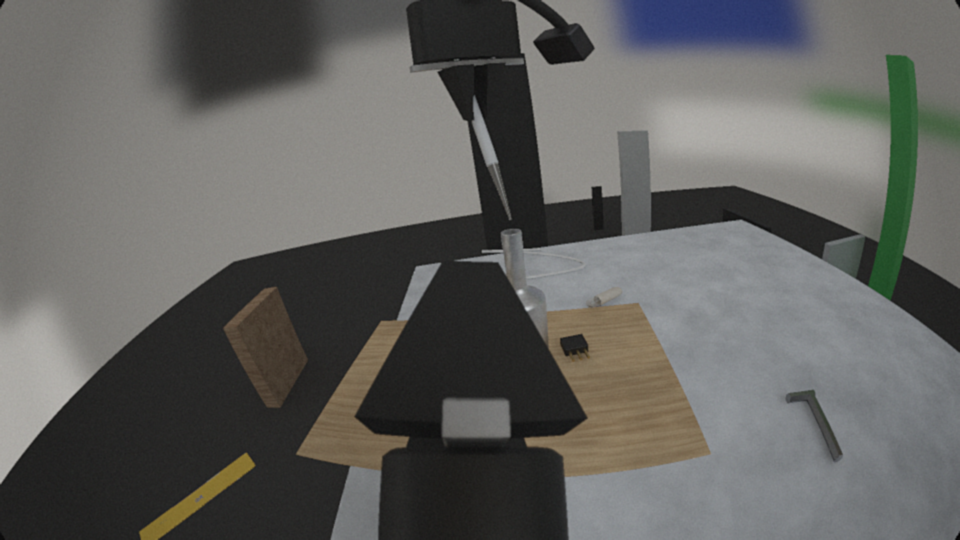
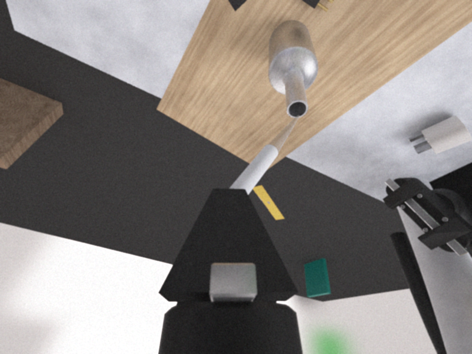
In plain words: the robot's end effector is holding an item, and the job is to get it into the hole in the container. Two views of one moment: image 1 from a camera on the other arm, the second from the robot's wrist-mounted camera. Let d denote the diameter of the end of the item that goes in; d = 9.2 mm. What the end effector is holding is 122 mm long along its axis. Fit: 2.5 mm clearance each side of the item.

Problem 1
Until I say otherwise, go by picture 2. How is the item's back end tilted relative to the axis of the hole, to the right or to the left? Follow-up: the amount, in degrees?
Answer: 23° left
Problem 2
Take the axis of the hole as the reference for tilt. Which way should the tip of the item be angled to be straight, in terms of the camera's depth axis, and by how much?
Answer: Toward the camera, 12°
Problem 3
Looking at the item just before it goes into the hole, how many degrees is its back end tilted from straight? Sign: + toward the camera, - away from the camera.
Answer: +12°
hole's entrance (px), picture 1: (510, 231)
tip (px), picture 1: (510, 219)
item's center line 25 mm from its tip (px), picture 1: (501, 191)
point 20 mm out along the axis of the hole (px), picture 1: (507, 208)
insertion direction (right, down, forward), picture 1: [0.15, 0.91, 0.39]
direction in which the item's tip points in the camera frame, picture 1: [0.29, 0.96, -0.04]
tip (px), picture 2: (298, 116)
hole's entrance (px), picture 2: (297, 109)
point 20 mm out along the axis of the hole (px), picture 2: (299, 124)
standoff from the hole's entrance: 10.5 mm
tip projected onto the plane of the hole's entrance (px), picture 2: (297, 108)
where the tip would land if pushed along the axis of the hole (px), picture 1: (512, 231)
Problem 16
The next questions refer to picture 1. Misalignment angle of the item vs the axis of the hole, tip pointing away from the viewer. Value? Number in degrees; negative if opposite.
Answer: -24
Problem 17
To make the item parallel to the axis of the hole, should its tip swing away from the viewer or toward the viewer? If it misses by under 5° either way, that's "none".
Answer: away
